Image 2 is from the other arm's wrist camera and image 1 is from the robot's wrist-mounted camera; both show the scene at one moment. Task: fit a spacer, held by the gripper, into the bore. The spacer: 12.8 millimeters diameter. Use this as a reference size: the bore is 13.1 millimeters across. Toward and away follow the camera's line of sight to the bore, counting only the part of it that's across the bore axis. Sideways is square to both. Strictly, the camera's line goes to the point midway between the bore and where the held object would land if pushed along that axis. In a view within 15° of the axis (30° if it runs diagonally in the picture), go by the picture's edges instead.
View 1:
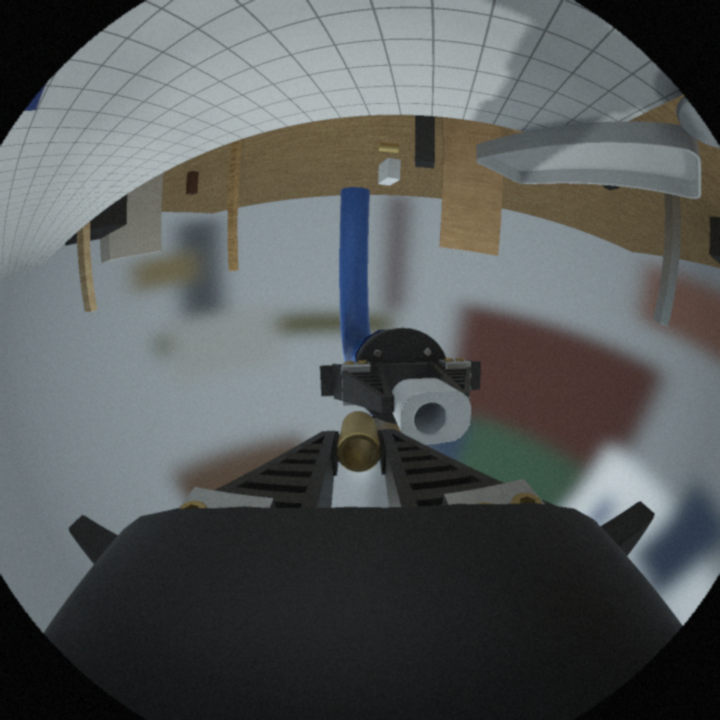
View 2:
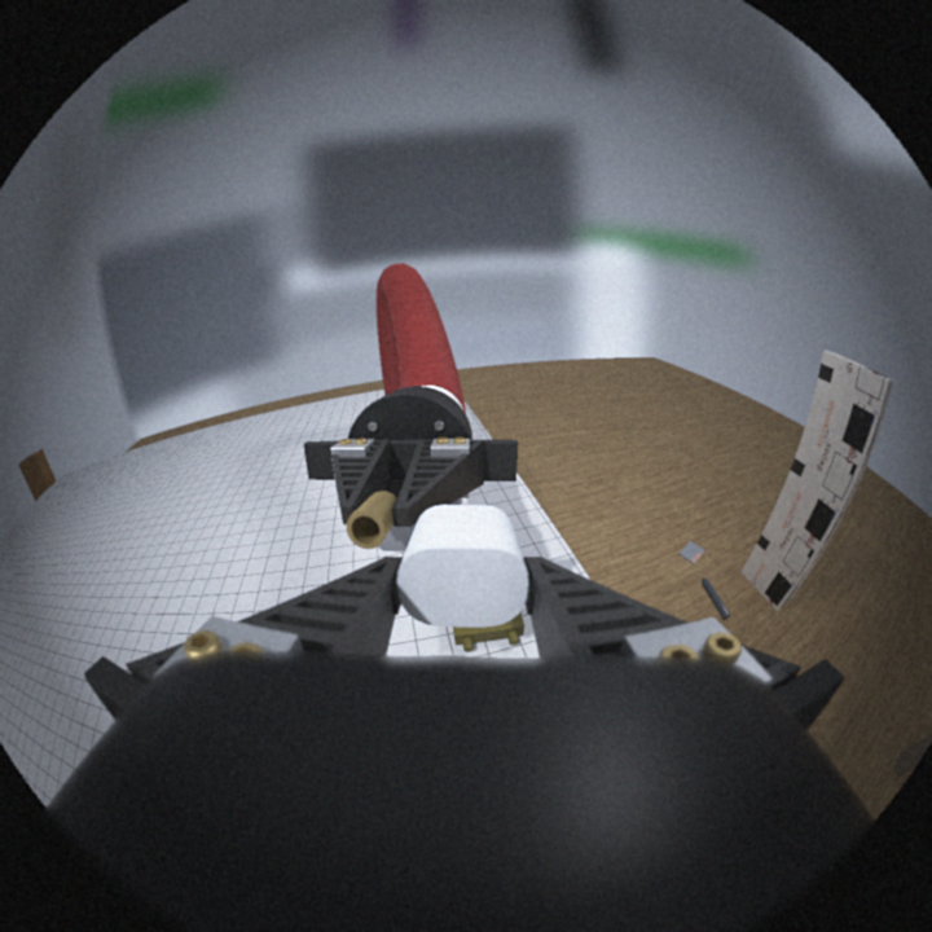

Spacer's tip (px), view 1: [358, 427]
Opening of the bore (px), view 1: [430, 418]
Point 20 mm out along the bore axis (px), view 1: [447, 438]
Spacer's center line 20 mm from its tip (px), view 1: [358, 447]
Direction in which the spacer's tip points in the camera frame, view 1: [-0.01, -0.07, 1.00]
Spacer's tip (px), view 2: [365, 530]
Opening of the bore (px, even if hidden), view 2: [455, 538]
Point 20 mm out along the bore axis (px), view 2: [457, 515]
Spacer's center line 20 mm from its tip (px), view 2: [381, 510]
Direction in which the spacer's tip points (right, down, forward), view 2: [-0.01, 0.17, -0.98]
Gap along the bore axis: 0.4 mm
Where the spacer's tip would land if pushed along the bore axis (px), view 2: [365, 530]
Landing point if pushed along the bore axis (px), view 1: [358, 426]
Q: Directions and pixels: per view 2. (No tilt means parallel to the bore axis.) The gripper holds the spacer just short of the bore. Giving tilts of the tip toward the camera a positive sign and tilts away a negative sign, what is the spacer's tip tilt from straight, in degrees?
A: +2°
